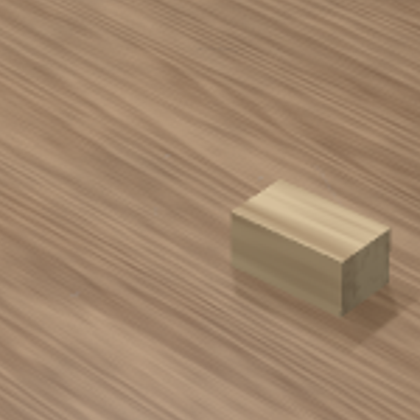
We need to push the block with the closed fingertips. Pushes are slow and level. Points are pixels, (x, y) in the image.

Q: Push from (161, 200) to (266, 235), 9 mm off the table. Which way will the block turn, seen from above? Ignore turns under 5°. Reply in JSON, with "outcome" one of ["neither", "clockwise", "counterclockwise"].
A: {"outcome": "neither"}
